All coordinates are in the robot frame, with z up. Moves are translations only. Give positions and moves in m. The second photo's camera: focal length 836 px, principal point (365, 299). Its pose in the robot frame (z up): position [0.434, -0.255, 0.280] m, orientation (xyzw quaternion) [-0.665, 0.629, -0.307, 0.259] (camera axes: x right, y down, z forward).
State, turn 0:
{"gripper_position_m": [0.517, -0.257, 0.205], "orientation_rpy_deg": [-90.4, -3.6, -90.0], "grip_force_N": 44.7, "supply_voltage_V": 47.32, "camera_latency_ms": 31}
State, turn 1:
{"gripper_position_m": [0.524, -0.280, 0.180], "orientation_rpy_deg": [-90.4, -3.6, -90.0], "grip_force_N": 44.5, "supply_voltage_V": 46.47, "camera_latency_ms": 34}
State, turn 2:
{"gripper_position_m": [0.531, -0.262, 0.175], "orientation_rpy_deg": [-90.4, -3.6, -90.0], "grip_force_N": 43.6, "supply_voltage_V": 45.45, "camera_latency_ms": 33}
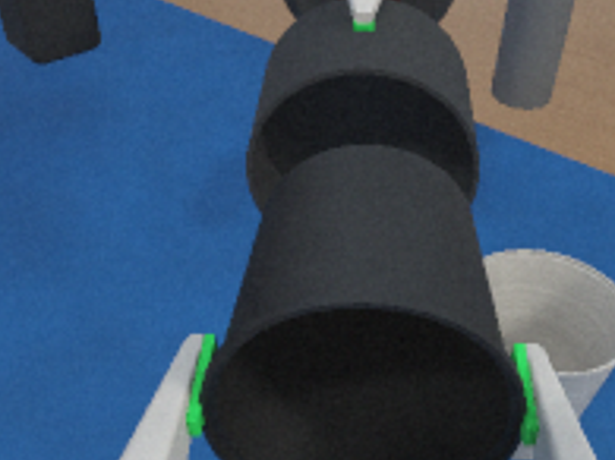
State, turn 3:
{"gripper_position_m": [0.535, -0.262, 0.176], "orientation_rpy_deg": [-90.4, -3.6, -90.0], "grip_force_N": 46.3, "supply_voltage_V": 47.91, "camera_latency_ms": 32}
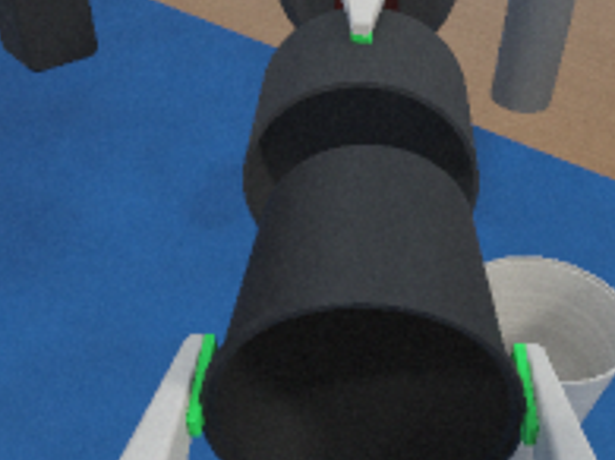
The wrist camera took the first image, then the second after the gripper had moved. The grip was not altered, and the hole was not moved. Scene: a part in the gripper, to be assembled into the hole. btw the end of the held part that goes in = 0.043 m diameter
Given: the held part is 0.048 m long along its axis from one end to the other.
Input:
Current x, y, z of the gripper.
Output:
[0.535, -0.262, 0.176]
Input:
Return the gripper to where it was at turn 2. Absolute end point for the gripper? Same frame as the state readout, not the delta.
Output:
[0.531, -0.262, 0.175]
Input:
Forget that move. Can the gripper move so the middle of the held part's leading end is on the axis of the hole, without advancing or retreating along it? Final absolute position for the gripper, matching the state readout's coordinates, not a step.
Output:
[0.535, -0.260, 0.174]
